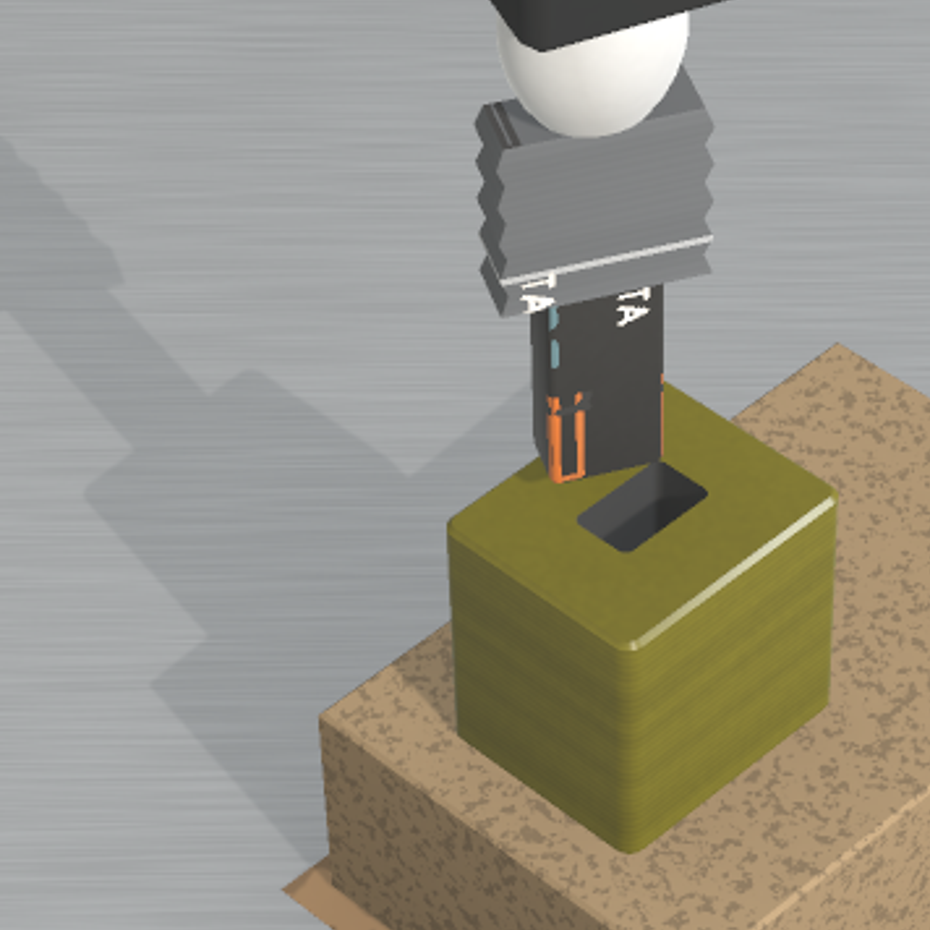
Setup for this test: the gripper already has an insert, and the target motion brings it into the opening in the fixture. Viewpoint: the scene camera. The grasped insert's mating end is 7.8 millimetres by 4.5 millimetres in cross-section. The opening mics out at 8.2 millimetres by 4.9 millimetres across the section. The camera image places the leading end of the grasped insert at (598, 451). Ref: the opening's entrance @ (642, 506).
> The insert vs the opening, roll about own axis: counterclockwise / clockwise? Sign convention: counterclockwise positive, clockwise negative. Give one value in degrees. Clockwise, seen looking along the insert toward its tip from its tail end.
-29
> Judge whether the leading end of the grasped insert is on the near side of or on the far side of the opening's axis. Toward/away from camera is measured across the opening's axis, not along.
Far side
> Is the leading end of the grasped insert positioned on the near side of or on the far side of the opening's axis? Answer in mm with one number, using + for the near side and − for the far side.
-2.6
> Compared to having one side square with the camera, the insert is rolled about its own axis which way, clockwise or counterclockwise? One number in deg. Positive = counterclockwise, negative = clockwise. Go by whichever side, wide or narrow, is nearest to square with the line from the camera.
17
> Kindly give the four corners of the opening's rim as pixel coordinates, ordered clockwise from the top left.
(572, 520), (658, 458), (712, 493), (625, 555)
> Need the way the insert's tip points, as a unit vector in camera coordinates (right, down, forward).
[0.04, 0.69, 0.72]
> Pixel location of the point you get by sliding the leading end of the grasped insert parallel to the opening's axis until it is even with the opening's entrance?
(598, 480)
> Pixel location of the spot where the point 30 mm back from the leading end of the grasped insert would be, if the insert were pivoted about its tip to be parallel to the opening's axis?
(593, 88)
